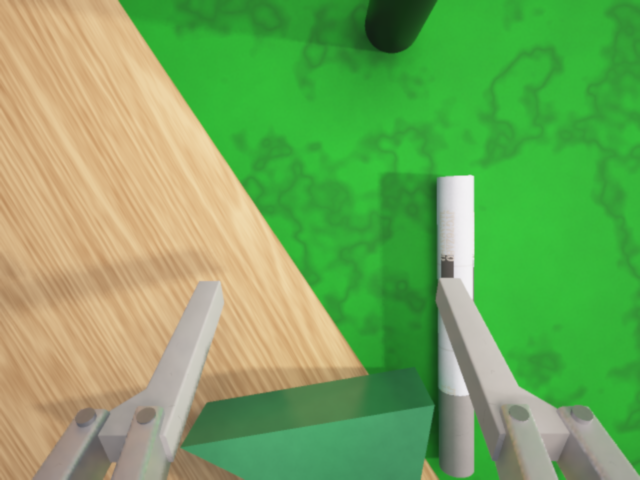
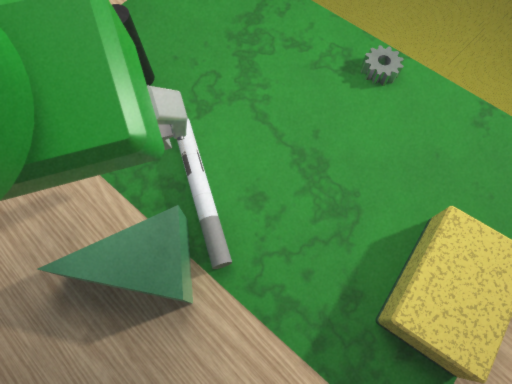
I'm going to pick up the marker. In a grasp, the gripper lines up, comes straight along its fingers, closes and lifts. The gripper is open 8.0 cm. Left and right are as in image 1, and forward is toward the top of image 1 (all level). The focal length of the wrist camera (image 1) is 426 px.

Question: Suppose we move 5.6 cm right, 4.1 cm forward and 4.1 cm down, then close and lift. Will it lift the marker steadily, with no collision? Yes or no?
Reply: Yes

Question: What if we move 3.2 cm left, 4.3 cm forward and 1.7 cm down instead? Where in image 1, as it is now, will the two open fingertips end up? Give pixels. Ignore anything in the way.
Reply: (150, 178) and (348, 174)

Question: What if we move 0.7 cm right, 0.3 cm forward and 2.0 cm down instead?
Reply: (251, 273) and (442, 271)

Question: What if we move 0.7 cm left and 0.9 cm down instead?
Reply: (209, 287) and (412, 285)

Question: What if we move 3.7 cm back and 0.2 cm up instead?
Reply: (223, 389) and (435, 387)
